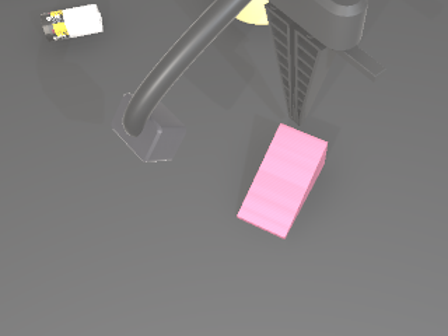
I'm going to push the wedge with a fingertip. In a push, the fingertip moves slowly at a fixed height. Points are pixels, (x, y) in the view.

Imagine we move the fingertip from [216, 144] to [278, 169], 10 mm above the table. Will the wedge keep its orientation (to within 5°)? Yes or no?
Yes

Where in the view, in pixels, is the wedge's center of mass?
[288, 172]

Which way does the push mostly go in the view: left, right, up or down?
right
